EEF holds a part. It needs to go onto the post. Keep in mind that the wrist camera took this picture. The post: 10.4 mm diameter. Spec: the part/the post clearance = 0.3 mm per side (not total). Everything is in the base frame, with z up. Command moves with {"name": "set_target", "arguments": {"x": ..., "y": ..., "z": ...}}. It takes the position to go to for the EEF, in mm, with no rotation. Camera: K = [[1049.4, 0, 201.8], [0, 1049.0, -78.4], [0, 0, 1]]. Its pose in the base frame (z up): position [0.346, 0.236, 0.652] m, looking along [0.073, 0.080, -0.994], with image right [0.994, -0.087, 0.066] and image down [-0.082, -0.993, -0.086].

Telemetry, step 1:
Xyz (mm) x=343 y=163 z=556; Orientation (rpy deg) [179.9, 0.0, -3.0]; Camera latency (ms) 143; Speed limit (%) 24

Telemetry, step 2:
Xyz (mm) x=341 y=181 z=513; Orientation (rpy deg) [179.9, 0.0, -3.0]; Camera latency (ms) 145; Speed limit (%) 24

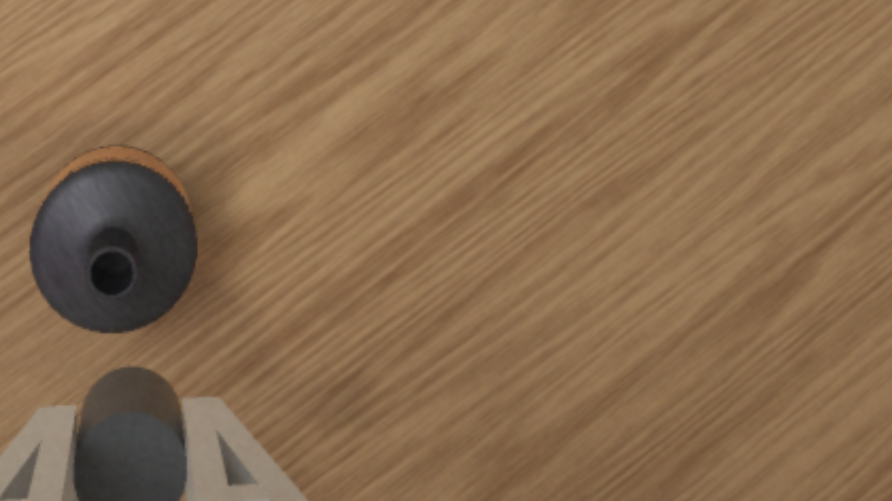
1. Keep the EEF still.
{"name": "set_target", "arguments": {"x": 341, "y": 181, "z": 513}}
